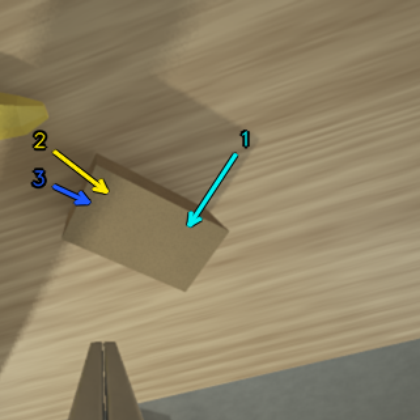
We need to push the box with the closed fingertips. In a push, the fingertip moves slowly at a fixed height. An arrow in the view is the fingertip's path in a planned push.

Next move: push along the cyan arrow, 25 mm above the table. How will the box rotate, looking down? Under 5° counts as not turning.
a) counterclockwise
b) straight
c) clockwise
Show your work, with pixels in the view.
The push goes from (235, 155) to (189, 224).
In the view, it goes mostly down.
The center of mass is at (140, 221).
The push's line passes right of the center of mass.
Pushing down, right of the center of mass, turns it clockwise.
Answer: c
